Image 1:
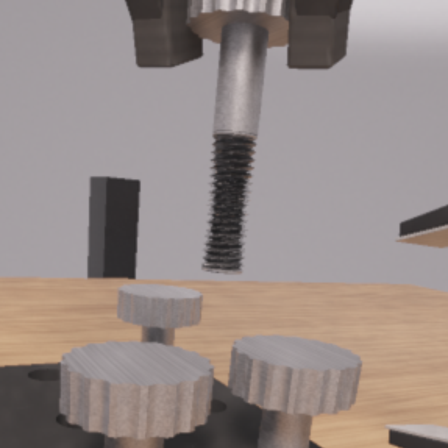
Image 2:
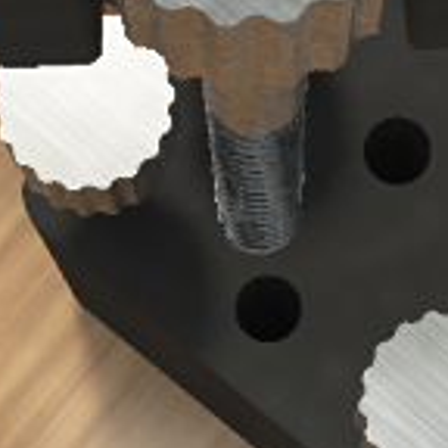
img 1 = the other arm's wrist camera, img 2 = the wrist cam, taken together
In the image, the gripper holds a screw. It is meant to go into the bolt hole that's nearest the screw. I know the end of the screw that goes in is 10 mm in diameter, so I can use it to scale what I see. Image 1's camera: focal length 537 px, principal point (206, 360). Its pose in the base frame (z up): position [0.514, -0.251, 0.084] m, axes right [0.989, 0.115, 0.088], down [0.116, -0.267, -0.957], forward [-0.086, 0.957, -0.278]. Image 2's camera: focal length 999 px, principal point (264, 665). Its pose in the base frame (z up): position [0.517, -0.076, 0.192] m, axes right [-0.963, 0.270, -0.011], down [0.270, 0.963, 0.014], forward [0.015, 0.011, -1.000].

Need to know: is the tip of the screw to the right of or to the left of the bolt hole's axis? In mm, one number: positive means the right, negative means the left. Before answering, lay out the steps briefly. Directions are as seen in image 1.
Lower end at (222, 271), bolt hole at (206, 405)
Gap along the axis ≈ 33.0 mm
Pushed straight in, it lands at (209, 405)
Its miss has a component of 3.1 px to the right
Scale that way ≈ 4.07 px/mm
Offset = 3.1 / 4.07 = 0.8 mm
Answer: 0.8

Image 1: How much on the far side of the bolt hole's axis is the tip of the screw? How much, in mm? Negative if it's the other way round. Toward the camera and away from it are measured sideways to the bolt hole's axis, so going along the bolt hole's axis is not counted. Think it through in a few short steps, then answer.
Image 1: lower end at (222, 271), bolt hole at (206, 405)
Image 2: lower end at (259, 215), bolt hole at (268, 309)
Let g be the gap along the axis, d the offset away from image 1's camera, and s the offset to the right in image 1
s ≈ 0.8 mm
In image 1 it looks 30.7 mm out along the axis: 0.93 g + 0.36 d = 30.7
In image 2 it looks 10.7 mm out along the axis: 0.32 g - 0.9 d - 0.31 s = 10.7
Solving: g = 33.2 mm, d = -0.4 mm
Answer: -0.4

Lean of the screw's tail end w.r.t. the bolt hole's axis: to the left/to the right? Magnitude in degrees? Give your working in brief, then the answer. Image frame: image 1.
Lower end at (222, 271)
50 mm back along its center line: (245, 24)
If it were straight, that would be at (245, 23)
The difference has a component of 0.2 px to the right
At about 4.93 px/mm, that's 0.2 / 4.93 = 0.0 mm
Its tail end leans asin(0.0 / 50) = 0° that way
Answer: 0°
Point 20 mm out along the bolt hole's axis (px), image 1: (213, 325)
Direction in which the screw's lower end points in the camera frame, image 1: [-0.09, 0.96, 0.27]
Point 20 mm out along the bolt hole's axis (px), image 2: (267, 258)
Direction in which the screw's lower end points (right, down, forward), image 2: [0.01, -0.02, 1.00]
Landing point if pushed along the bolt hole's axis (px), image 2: (263, 308)

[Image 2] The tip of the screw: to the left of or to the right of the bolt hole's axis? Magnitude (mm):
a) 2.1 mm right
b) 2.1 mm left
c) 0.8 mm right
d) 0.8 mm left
d
